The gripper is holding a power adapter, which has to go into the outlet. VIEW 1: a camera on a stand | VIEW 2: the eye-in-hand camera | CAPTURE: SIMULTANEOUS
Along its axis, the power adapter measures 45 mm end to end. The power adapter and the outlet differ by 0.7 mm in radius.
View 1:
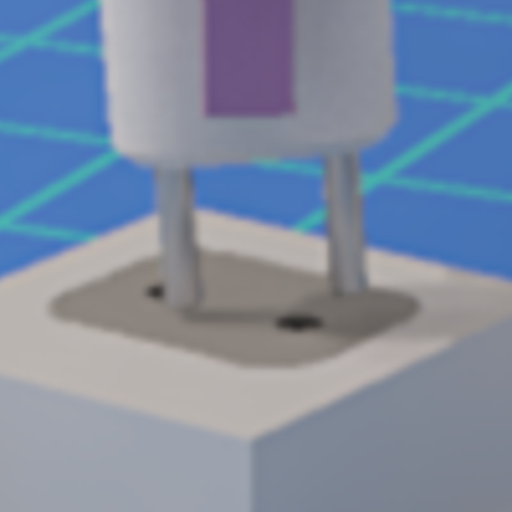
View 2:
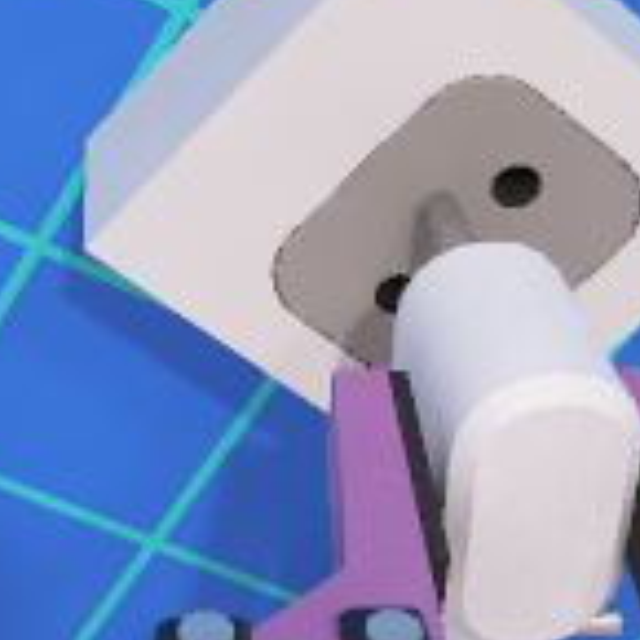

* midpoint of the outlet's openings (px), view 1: (233, 307)
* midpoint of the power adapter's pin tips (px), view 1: (266, 298)
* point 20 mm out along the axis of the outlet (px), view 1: (231, 140)
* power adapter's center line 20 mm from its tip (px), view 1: (254, 128)
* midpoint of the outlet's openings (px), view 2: (456, 241)
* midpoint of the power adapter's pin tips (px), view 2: (431, 278)
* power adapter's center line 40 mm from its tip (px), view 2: (528, 494)
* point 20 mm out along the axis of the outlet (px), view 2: (488, 345)
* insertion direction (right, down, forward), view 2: [-0.02, -0.53, 0.85]
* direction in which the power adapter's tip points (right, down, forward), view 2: [-0.09, -0.48, 0.87]
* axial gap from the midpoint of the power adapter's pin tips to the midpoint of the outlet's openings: 1.9 mm
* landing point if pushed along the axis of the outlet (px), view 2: (429, 268)
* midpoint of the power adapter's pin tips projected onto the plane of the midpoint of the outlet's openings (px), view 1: (266, 314)
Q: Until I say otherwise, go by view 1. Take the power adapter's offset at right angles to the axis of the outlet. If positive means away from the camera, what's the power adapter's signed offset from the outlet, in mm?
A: -2.7 mm
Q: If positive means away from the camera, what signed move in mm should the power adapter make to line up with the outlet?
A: +2.7 mm
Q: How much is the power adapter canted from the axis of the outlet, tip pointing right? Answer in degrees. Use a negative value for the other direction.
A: 3
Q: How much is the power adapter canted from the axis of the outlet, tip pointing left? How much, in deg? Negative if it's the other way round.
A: -3
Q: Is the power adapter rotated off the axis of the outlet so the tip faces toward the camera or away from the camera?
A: toward
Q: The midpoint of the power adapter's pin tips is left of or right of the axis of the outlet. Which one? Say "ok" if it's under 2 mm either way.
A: right
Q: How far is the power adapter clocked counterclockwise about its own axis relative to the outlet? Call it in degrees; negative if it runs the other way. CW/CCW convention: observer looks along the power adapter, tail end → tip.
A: 39
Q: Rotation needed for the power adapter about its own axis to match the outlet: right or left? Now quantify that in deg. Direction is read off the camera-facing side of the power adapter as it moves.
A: left, 39°
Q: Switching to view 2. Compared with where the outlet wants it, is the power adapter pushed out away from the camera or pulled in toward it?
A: Pushed out
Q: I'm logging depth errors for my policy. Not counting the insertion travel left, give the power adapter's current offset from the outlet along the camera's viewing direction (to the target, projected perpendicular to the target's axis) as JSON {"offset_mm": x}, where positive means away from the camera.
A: {"offset_mm": 2.6}
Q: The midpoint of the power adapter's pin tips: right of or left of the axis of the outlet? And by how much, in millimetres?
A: left, 3.9 mm
